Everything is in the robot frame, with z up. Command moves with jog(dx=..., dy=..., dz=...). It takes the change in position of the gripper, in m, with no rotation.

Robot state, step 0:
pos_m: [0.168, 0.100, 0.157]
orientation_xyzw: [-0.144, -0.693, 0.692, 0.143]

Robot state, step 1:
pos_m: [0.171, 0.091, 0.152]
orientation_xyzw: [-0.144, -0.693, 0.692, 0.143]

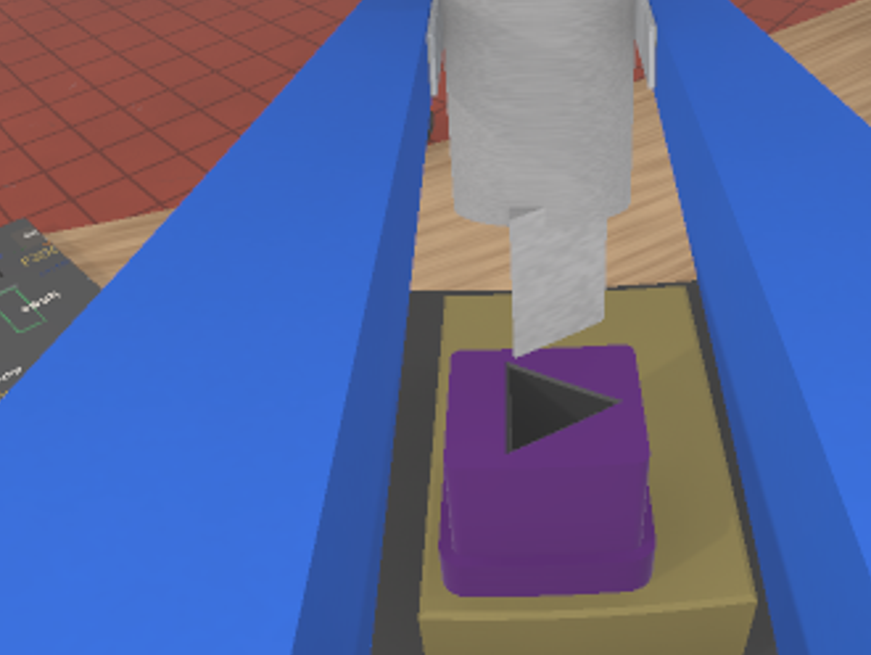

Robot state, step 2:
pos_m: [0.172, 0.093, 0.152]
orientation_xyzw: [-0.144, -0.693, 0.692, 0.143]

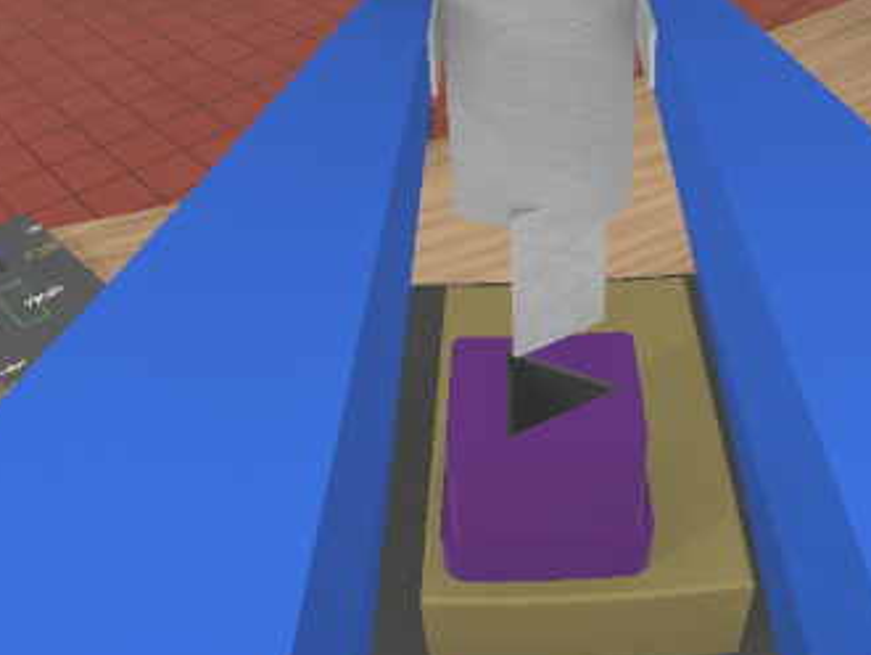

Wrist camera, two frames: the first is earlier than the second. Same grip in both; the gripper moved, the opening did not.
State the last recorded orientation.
[-0.144, -0.693, 0.692, 0.143]
